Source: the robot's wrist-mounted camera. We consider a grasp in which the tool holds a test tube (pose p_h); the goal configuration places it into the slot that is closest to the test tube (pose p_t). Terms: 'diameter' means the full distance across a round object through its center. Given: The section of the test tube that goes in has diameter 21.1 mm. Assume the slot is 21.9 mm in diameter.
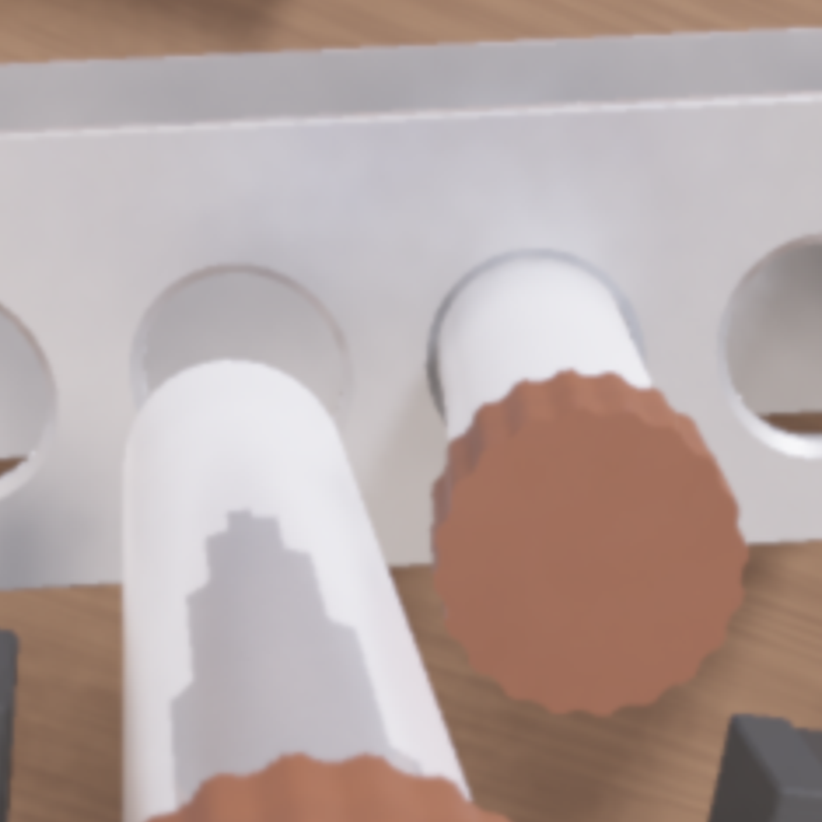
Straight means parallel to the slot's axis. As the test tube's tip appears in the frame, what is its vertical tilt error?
Tip tilted down

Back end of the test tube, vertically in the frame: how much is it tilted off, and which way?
2°, up

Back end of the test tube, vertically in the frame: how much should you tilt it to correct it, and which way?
2°, down

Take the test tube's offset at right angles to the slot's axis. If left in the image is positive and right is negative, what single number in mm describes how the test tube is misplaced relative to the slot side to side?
-1 mm

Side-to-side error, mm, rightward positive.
1 mm

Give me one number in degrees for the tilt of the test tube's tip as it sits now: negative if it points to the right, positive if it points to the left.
+6°

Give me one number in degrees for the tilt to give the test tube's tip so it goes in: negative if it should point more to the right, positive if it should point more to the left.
-6°

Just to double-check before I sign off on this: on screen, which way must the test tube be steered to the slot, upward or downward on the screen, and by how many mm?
Upward, 1 mm

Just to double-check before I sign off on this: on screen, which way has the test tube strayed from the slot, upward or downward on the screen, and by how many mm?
Downward, 1 mm
